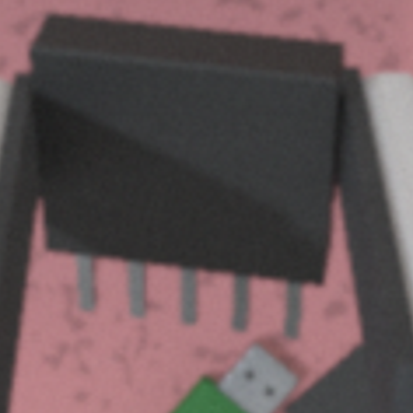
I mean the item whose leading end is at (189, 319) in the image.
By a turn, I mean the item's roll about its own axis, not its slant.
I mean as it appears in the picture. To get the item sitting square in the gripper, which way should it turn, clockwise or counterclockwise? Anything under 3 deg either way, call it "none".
counterclockwise
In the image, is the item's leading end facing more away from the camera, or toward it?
away
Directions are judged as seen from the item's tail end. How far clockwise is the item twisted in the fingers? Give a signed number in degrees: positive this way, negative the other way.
11.6
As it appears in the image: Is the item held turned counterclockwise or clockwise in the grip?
clockwise
